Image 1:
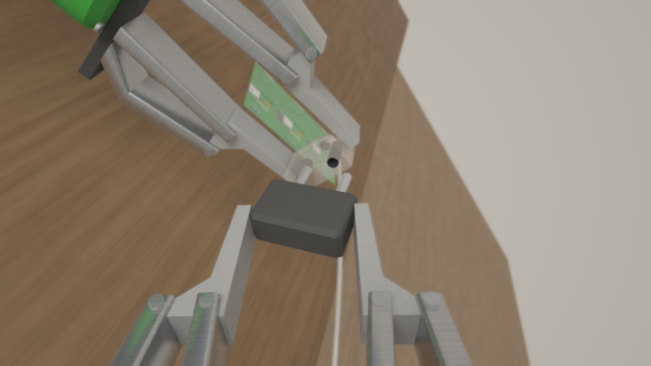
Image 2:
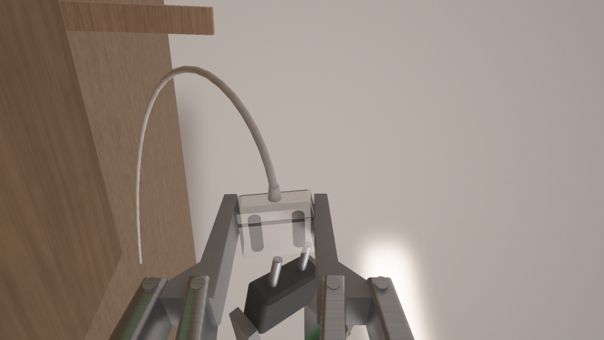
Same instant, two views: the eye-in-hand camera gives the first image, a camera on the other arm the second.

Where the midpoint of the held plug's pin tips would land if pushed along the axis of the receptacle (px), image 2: x=293, y=242
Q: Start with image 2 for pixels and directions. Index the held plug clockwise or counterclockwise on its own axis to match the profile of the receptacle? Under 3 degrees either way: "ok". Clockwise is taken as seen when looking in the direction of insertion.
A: Counterclockwise
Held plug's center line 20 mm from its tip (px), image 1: x=312, y=201
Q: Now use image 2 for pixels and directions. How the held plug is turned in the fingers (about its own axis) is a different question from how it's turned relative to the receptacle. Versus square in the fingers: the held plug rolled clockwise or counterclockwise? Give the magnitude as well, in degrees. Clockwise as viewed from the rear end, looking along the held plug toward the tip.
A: 1 degree counterclockwise
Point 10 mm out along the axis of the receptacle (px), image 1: x=313, y=183
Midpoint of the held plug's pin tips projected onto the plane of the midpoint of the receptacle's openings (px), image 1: x=329, y=166
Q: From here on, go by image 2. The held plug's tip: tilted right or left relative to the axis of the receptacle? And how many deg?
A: 13 degrees right
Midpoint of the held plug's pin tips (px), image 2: x=293, y=251
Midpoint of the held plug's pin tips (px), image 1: x=327, y=172
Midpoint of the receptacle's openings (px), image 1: x=316, y=171
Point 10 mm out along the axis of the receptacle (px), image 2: x=279, y=261
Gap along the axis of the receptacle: 5.2 mm
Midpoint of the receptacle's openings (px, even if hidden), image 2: x=278, y=245
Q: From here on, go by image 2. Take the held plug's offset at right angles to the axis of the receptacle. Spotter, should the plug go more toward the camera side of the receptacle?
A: Yes
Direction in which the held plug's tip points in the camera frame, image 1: [0.32, -0.64, 0.70]
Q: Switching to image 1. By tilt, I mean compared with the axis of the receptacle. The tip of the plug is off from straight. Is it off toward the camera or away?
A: toward
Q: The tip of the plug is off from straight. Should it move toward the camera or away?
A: away
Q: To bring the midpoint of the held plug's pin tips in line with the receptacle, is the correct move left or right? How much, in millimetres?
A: 4.8 mm left
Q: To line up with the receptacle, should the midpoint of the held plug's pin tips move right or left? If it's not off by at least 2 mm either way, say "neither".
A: Left
